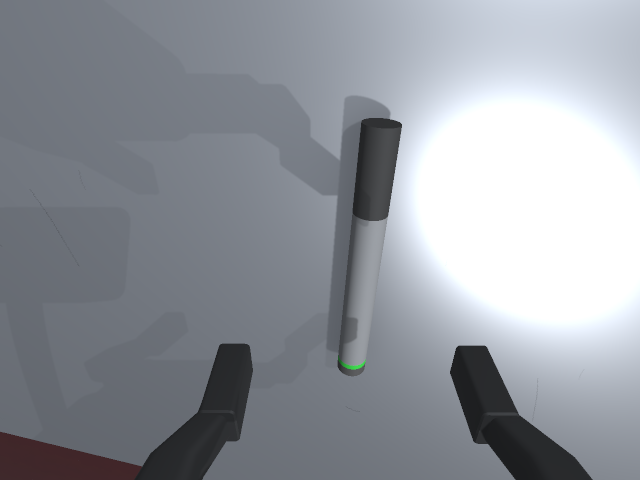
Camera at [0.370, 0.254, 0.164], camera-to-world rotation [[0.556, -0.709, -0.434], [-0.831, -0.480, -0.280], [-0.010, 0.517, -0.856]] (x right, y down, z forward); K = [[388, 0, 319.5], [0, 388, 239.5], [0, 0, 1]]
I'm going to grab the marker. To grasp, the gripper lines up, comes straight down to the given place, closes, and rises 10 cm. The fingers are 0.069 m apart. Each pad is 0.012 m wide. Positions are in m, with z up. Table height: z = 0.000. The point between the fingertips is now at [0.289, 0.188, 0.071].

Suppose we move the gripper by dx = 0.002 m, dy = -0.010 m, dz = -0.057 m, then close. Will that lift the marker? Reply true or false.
false
